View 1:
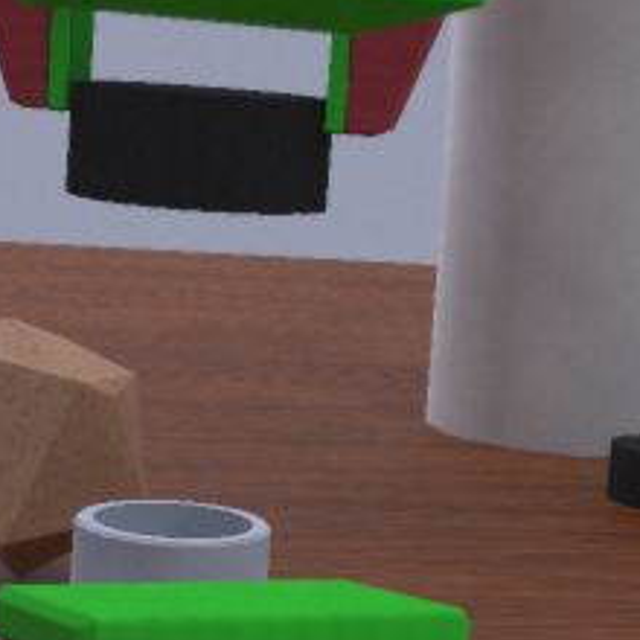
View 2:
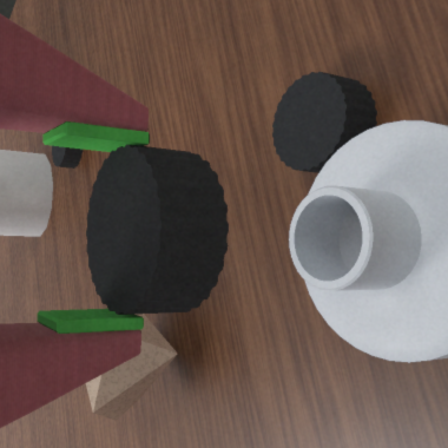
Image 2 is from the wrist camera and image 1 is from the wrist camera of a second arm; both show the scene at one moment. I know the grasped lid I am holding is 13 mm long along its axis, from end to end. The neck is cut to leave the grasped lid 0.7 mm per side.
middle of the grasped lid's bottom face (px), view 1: [196, 200]
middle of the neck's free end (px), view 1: [173, 520]
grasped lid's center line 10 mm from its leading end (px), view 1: [202, 118]
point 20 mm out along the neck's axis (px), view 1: [184, 360]
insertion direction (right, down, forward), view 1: [-0.08, 0.99, 0.13]
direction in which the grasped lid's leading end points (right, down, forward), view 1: [-0.08, 0.99, 0.12]
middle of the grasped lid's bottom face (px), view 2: [179, 231]
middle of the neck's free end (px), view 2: [325, 238]
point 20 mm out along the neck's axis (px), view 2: [258, 235]
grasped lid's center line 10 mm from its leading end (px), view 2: [134, 230]
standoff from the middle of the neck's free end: 39.8 mm
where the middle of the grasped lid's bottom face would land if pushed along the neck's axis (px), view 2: [324, 237]
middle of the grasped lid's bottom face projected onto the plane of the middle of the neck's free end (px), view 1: [174, 519]

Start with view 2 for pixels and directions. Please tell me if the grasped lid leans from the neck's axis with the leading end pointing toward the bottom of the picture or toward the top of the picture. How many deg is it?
0°
